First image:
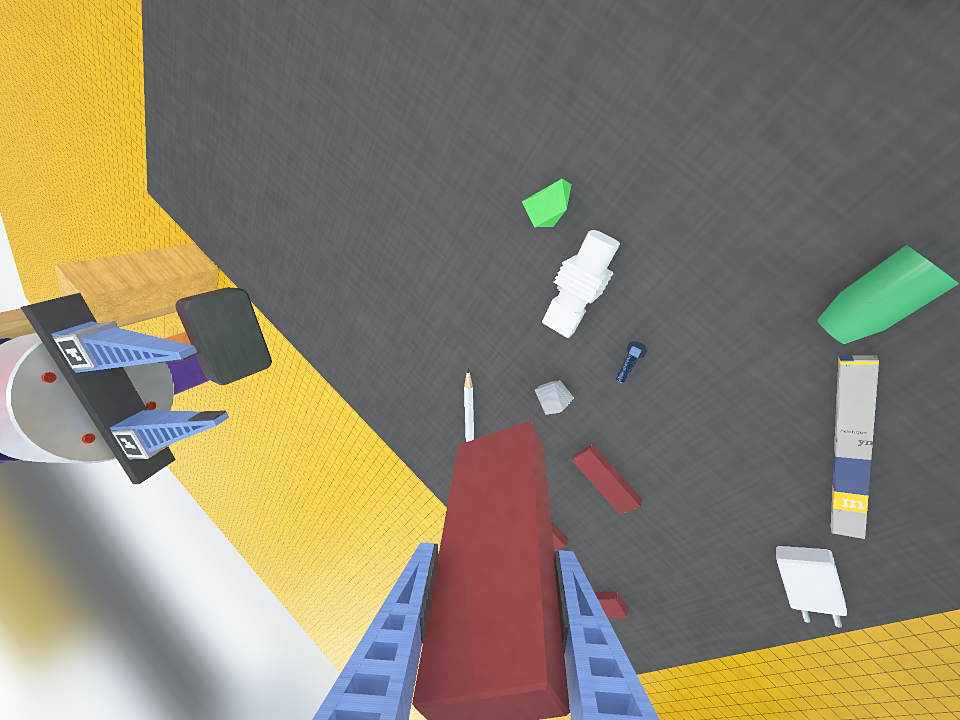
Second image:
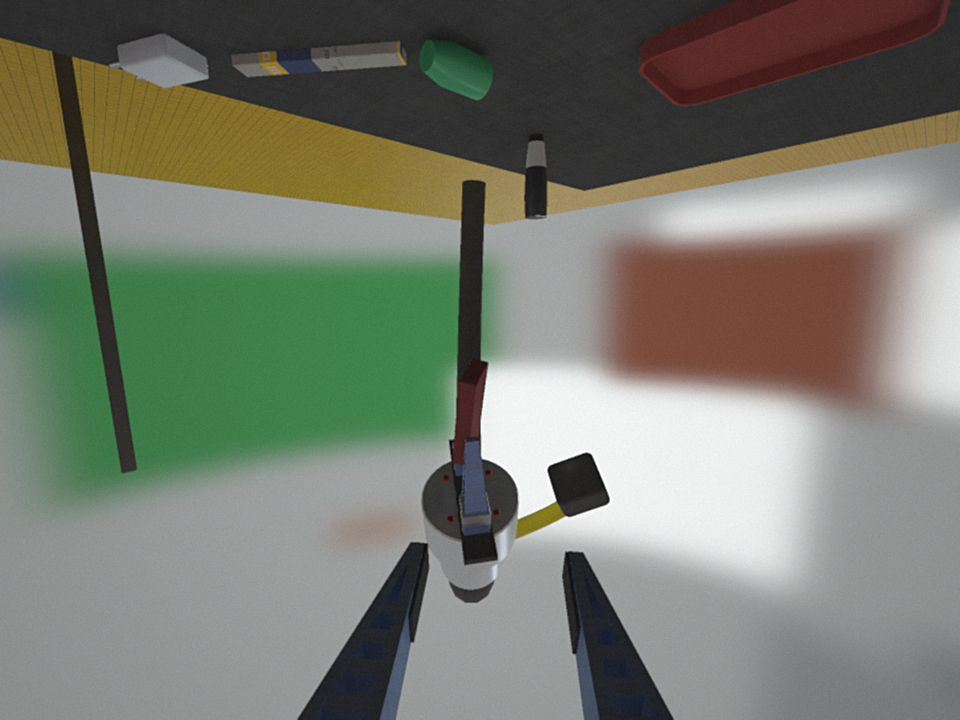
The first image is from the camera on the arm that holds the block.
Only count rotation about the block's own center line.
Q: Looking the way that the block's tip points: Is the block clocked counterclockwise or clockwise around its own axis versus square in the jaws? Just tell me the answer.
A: counterclockwise
